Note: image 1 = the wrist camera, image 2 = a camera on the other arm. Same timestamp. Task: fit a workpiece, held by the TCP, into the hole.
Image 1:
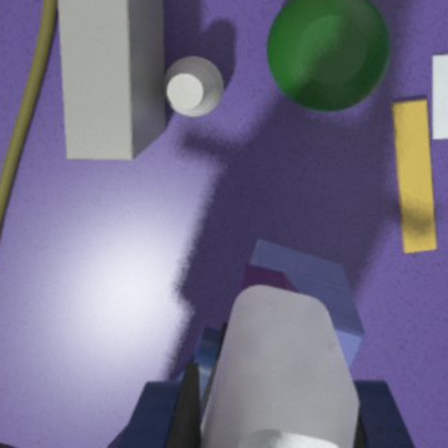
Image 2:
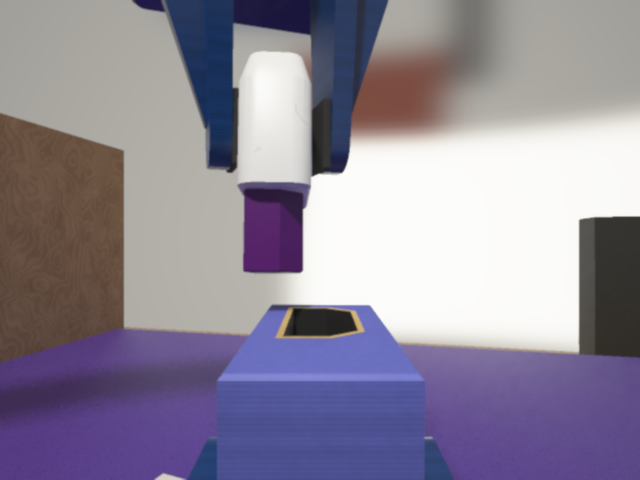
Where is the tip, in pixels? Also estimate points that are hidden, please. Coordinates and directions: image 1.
(260, 333)

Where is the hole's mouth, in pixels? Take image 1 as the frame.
(281, 397)

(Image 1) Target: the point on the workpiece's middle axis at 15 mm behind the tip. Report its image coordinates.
(262, 384)

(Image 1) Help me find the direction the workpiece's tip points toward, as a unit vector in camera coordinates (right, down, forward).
[-0.03, -0.11, 0.99]

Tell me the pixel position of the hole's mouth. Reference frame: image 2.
(321, 320)

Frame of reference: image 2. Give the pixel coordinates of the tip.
(276, 272)

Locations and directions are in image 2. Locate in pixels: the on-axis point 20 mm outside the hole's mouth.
(321, 198)

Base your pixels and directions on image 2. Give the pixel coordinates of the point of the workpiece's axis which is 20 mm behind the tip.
(276, 174)

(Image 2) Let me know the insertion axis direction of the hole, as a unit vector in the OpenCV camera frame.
[0.00, 1.00, 0.01]

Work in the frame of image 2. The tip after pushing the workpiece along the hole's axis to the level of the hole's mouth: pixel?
(276, 305)

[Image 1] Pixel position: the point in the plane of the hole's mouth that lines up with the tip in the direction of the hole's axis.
(260, 313)

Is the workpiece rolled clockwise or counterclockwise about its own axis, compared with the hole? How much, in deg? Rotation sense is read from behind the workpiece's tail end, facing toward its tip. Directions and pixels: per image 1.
4° counterclockwise

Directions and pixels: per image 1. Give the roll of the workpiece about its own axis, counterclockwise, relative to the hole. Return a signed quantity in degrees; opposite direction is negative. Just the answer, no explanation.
4

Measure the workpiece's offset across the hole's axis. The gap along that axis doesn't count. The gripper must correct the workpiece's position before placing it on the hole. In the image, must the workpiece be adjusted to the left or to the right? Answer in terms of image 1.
To the right

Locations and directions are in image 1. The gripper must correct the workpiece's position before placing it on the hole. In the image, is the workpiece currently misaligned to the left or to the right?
To the left

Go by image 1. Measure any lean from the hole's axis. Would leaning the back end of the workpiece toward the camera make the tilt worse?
Yes

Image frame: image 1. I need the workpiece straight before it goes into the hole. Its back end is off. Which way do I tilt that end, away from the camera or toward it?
Away from the camera.

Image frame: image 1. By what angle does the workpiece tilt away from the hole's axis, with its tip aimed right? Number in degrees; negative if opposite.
-2

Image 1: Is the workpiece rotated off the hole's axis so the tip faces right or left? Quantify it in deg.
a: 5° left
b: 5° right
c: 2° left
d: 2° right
c

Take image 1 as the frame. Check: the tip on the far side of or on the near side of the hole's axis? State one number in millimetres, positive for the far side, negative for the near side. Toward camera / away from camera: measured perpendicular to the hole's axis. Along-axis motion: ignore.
-16.9

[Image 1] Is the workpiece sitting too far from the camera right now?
No
